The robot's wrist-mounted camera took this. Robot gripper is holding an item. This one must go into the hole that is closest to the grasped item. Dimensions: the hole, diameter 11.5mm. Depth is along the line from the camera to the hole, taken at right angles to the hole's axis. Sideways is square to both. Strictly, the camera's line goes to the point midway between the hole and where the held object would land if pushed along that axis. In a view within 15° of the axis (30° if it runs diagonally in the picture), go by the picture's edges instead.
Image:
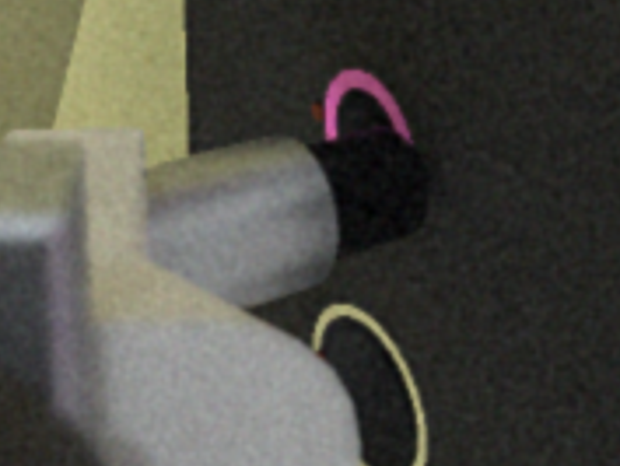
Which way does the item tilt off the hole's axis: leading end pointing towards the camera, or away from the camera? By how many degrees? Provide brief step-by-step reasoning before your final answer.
If it were straight, the item would be seen about 56° from end-on
It's seen about 53° from end-on
Its tail end leans 56 - 53 = 3° towards the camera, so its leading end points away from the camera
=> Away, 3°
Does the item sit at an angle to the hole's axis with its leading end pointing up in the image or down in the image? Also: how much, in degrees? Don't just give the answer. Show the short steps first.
Leading end at (404, 177)
20 mm back along its center line: (239, 225)
If it were straight, that would be at (238, 239)
The difference has a component of 13.2 px up in the image
At about 11.06 px/mm, that's 13.2 / 11.06 = 1.2 mm
Its tail end leans asin(1.2 / 20) = 3° that way, so its leading end points down in the image
=> Down, 3°
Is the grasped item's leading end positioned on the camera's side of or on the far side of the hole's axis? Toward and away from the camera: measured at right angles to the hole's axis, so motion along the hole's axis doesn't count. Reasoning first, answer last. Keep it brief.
Leading end at (404, 177), hole at (367, 140)
Gap along the axis ≈ 1.8 mm
Pushed straight in, it lands at (417, 172)
Its miss has a component of 36.5 px towards the camera
Scale that way ≈ 5.37 px/mm
Offset = 36.5 / 5.37 = 6.8 mm
=> Camera's side
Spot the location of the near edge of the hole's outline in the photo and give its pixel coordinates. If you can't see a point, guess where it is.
(396, 129)
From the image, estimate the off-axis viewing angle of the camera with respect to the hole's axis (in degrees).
57°
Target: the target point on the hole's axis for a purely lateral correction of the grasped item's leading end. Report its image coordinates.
(354, 145)
